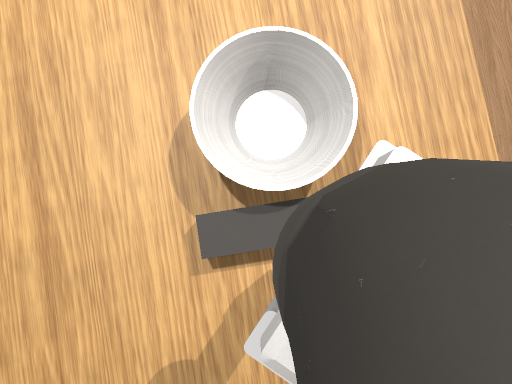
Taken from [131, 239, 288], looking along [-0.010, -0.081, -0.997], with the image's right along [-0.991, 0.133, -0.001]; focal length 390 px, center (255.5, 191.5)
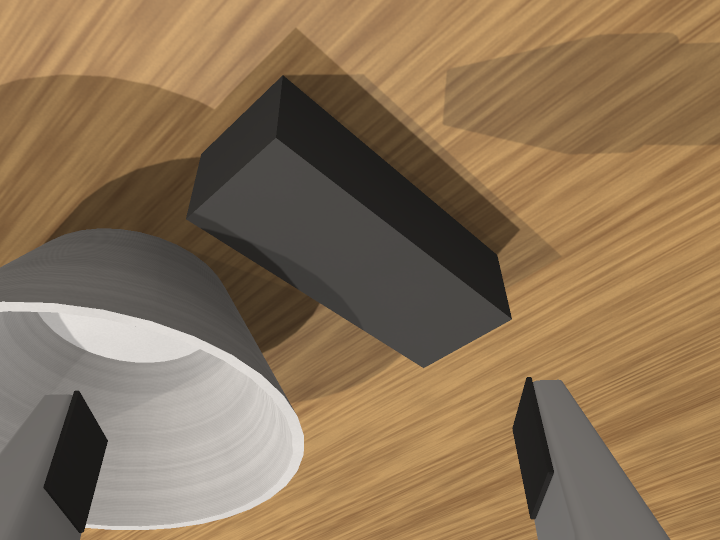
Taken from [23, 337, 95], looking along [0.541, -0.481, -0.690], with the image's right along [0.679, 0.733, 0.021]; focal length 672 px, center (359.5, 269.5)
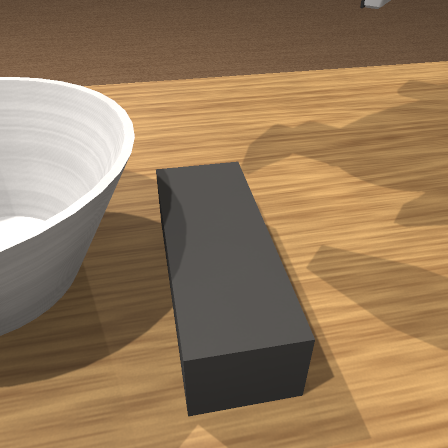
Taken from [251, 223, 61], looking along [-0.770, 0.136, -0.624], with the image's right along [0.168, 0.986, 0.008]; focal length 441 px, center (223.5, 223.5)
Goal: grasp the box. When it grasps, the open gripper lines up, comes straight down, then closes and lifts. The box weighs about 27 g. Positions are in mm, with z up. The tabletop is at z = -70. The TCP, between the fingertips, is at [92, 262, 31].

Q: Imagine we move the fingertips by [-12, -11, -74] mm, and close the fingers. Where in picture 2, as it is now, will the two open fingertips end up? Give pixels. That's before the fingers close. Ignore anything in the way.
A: [102, 155] and [399, 147]

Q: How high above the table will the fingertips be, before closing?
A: 27 mm

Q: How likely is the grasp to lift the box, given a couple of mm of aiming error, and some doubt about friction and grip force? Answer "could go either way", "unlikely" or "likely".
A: unlikely
